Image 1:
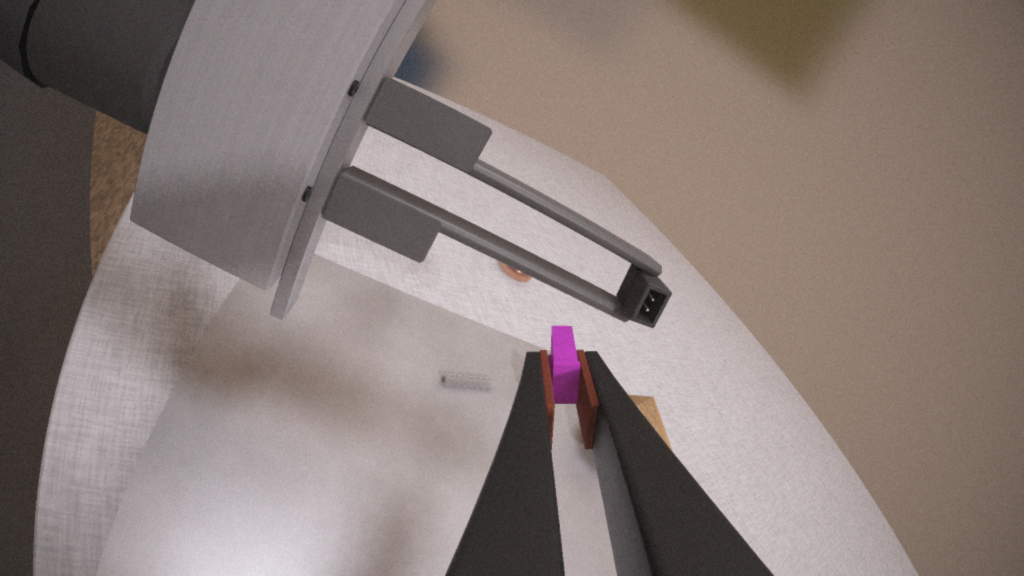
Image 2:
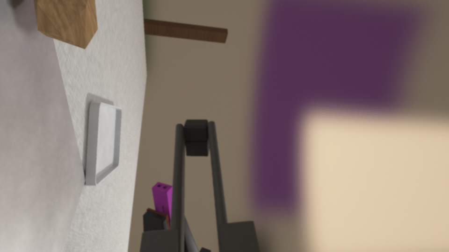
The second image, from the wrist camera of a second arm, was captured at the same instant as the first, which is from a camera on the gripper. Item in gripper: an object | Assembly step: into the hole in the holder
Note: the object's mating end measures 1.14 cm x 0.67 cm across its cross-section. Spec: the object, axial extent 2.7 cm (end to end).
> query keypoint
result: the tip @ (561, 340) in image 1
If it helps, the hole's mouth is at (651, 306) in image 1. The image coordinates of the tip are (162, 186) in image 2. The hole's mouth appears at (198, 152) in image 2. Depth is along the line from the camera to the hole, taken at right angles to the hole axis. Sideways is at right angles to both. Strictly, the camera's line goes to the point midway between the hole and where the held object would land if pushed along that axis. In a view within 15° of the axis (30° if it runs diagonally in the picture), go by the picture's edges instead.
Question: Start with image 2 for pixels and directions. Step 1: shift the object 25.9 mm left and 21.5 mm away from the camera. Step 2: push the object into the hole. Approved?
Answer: No. That move goes the wrong way. Swing the object's rear end 3.0° away from the camera, pivoting on its tip. Turn it 20.8° clockwise, as seen from its rear end. Shift the object 25.9 mm right and 21.5 mm away from the camera. Then guide it straight in.
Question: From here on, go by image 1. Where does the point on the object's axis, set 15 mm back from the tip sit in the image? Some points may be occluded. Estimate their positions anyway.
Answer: (563, 363)
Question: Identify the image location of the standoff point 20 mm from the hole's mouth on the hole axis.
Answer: (669, 332)
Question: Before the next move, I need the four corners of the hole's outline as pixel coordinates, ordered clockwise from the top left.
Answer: (650, 288), (667, 295), (652, 324), (635, 317)
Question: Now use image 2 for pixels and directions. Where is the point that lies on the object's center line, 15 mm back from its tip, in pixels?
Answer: (164, 204)
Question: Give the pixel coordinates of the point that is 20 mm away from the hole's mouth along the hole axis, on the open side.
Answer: (199, 174)
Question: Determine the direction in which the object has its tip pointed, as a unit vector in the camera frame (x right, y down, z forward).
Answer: [-0.01, -0.89, -0.45]
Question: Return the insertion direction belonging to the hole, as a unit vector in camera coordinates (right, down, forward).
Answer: [-0.02, -0.87, -0.49]
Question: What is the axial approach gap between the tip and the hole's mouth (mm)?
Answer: 7.7 mm
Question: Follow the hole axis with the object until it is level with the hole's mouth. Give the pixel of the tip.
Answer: (160, 177)
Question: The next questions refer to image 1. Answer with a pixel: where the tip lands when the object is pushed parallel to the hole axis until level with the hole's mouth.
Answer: (558, 330)
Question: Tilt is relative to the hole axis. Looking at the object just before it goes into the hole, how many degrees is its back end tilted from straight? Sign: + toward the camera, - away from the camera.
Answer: +2.2°
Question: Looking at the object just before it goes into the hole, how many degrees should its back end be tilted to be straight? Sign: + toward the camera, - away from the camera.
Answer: -2.2°
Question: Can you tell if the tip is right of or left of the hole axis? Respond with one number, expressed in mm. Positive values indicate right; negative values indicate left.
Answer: -32.9
